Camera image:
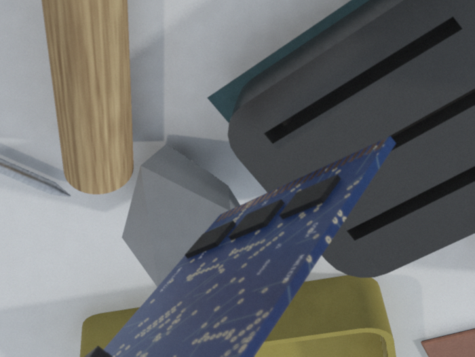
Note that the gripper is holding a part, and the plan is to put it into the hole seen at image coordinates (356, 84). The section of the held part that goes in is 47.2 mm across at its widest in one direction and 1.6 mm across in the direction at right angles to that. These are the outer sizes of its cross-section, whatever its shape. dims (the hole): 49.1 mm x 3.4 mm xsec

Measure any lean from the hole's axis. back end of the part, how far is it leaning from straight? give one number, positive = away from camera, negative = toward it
+6°

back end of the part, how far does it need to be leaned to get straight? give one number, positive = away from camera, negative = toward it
-6°

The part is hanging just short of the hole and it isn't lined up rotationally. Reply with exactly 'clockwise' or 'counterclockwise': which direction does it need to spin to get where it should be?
clockwise

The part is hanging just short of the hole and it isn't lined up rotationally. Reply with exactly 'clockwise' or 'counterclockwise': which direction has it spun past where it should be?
counterclockwise

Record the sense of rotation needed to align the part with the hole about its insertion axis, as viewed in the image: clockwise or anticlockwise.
clockwise

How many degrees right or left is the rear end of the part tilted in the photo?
20° left.

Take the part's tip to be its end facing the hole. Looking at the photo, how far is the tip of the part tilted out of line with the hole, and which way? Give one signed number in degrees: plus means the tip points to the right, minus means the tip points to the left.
20°

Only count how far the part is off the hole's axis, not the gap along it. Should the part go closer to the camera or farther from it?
Closer

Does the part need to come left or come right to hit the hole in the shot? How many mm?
Right, 10.0 mm

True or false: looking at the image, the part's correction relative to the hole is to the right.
True
